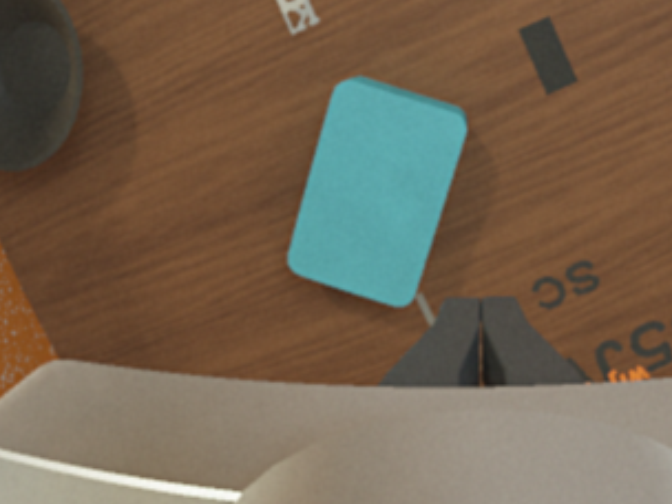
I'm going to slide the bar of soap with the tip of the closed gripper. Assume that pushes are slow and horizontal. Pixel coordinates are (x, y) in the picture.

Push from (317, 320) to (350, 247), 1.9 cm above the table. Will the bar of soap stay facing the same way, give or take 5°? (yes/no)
yes
